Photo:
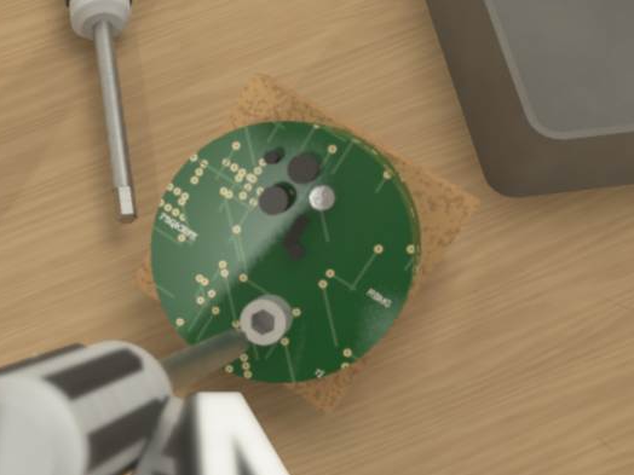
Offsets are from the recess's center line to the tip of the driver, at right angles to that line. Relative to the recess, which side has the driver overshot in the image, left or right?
Right

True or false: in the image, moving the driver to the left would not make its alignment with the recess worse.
True

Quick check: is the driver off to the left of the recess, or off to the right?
It's off to the right.

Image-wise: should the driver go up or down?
Down

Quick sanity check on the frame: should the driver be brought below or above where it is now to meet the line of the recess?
Below

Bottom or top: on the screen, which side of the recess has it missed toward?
top

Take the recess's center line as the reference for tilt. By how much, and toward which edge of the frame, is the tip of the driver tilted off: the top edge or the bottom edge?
3.2° toward the bottom edge

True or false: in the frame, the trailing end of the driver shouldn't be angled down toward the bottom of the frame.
False

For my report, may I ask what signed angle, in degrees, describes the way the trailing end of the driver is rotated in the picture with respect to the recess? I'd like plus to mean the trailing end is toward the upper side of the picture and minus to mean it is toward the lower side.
+3.2°

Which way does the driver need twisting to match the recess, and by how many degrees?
Clockwise, 22.4°

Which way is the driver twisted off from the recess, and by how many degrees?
Counterclockwise, 22.4°

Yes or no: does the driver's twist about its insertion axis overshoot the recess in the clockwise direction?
No
